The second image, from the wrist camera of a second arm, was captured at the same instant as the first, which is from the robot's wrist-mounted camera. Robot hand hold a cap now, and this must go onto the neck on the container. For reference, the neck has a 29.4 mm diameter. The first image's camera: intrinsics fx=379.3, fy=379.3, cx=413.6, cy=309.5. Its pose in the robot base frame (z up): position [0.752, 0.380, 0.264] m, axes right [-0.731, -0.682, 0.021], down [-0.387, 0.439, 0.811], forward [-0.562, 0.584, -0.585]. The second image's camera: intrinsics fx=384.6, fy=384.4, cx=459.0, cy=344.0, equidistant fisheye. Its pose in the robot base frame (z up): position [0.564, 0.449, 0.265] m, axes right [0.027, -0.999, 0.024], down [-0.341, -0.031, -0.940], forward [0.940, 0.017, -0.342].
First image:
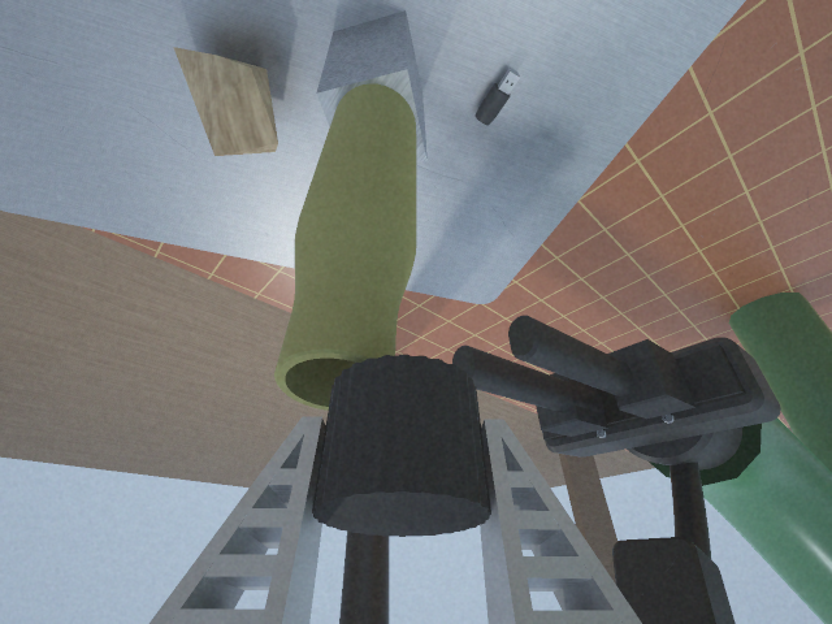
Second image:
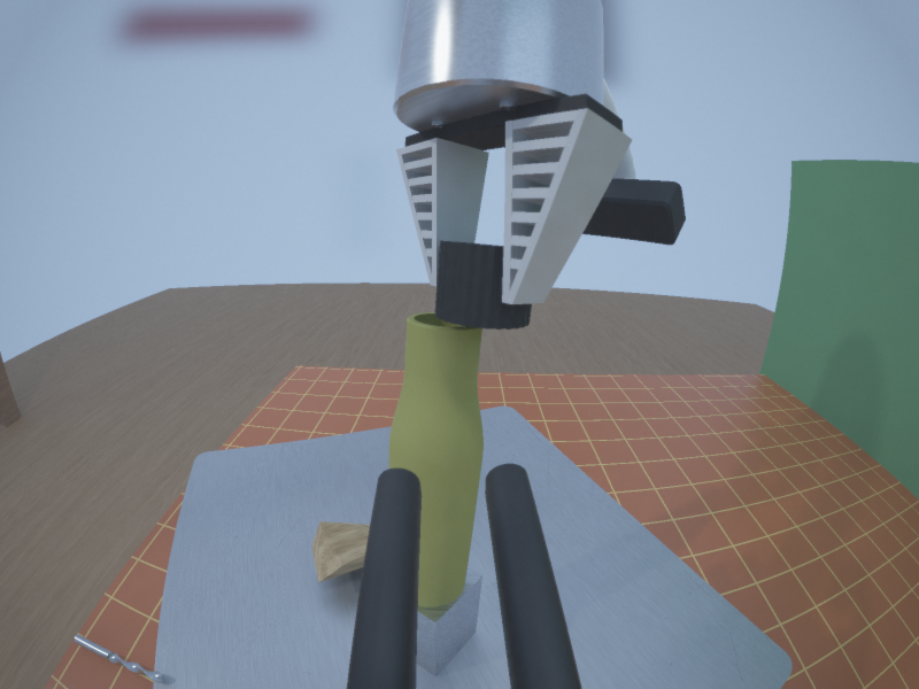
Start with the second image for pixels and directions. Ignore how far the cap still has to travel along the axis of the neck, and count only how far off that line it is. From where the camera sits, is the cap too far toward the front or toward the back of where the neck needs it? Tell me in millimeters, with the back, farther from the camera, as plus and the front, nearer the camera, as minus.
-11.0 mm
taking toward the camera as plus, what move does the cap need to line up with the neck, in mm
-11.0 mm
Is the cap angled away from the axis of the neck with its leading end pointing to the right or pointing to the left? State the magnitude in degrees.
0 degrees
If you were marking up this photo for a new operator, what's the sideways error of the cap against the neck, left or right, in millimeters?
Right, 13.7 mm
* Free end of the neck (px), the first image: (335, 385)
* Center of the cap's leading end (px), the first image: (404, 395)
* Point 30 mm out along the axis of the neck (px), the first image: (313, 520)
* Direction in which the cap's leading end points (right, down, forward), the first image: [0.00, -0.75, 0.66]
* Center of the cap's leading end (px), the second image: (482, 318)
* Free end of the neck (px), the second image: (444, 319)
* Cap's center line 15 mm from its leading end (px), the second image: (486, 276)
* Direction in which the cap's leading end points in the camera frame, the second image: [-0.08, 0.96, 0.26]
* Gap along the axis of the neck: 4.0 mm
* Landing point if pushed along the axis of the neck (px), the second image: (481, 329)
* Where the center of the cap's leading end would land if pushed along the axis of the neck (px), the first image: (404, 380)
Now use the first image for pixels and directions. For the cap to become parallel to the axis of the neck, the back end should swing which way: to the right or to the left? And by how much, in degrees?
0 degrees
